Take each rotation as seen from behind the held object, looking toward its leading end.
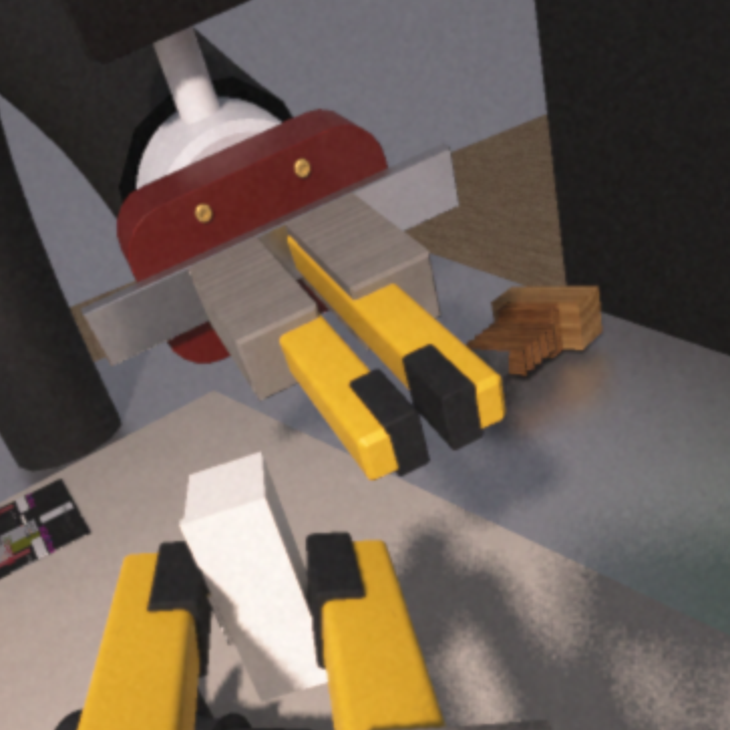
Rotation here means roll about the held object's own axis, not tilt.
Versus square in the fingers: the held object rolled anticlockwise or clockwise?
Anticlockwise
